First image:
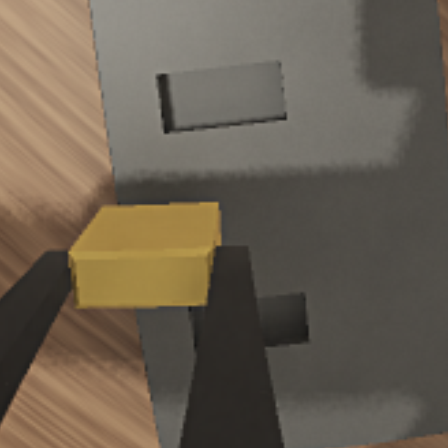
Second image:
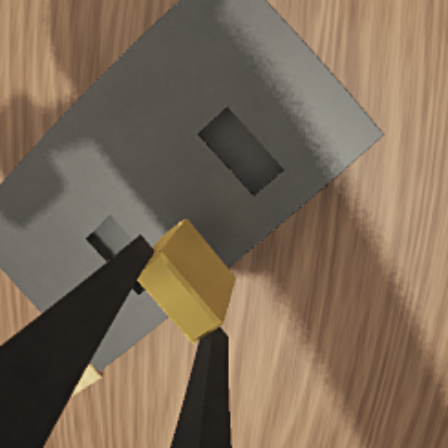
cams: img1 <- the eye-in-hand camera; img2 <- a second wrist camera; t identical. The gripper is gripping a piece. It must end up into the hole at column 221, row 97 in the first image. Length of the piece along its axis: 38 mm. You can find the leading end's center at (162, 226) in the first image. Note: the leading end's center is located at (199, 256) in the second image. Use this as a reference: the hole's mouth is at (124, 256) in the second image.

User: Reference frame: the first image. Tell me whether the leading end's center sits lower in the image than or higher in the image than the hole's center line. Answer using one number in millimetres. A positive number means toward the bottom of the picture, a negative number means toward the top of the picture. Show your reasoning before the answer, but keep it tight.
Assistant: Leading end at (162, 226), hole at (221, 97)
Gap along the axis ≈ 13.9 mm
Pushed straight in, it lands at (168, 210)
Its miss has a component of 113.7 px toward the bottom of the picture
Scale that way ≈ 3.97 px/mm
Offset = 113.7 / 3.97 = 28.6 mm
Final answer: 28.6

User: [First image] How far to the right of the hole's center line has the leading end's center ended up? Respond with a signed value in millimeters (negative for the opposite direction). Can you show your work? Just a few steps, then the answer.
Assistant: Leading end at (162, 226), hole at (221, 97)
Gap along the axis ≈ 13.9 mm
Pushed straight in, it lands at (168, 210)
Its miss has a component of 54.0 px left
Scale that way ≈ 4.05 px/mm
Offset = 54.0 / 4.05 = 13.3 mm
Final answer: -13.3

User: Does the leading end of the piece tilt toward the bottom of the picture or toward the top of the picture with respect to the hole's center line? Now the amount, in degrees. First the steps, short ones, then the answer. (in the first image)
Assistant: Leading end at (162, 226)
30 mm back along its center line: (146, 267)
If it were straight, that would be at (145, 272)
The difference has a component of 4.9 px toward the top of the picture
At about 4.75 px/mm, that's 4.9 / 4.75 = 1.0 mm
Its back end leans asin(1.0 / 30) = 2° that way, so its leading end points toward the bottom of the picture
Final answer: 2° down

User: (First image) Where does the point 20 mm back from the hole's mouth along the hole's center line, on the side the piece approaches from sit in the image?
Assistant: (218, 109)

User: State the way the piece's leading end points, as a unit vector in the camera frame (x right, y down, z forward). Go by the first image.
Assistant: [0.02, -0.10, 0.99]

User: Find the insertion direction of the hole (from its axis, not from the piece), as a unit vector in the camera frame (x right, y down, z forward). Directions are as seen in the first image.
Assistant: [0.03, -0.14, 0.99]

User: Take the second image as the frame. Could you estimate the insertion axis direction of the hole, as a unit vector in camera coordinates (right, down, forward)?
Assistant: [0.08, -0.18, 0.98]

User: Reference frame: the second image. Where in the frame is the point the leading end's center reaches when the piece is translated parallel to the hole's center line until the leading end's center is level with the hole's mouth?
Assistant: (204, 244)
